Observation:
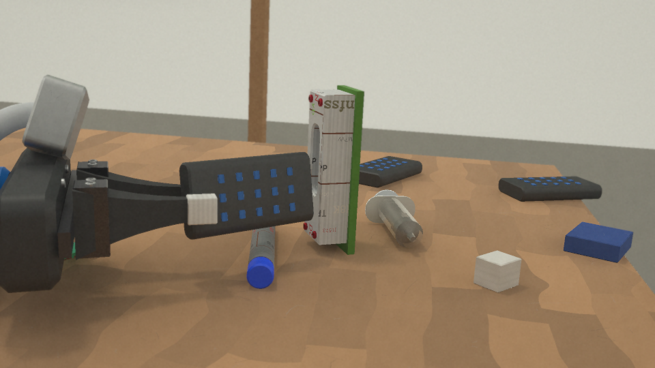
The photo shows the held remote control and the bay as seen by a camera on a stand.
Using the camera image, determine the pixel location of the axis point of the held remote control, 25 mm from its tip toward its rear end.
(274,190)
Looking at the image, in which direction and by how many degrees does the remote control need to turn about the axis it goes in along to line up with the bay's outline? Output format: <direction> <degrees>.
clockwise 11.7
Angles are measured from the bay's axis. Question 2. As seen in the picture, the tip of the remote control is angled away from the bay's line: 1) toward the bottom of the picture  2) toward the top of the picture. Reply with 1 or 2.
2
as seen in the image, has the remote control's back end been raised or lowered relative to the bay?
it's been lowered.
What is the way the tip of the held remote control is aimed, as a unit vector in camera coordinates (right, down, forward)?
[0.80, -0.10, 0.59]
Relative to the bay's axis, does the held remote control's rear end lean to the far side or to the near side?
near side
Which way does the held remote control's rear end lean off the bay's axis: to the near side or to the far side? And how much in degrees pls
16.7° to the near side
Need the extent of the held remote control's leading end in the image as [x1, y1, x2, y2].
[300, 153, 313, 218]
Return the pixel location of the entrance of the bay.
(314,160)
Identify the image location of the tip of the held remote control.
(306,186)
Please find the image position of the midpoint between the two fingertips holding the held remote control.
(212,201)
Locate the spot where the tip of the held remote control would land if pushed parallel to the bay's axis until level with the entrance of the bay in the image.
(320,185)
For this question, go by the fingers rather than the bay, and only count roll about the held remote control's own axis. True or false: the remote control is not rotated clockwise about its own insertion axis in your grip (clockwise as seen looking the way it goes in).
True
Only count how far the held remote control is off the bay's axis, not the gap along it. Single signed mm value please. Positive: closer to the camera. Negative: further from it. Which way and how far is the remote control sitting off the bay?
11
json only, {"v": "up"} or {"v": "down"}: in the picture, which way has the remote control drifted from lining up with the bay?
{"v": "down"}
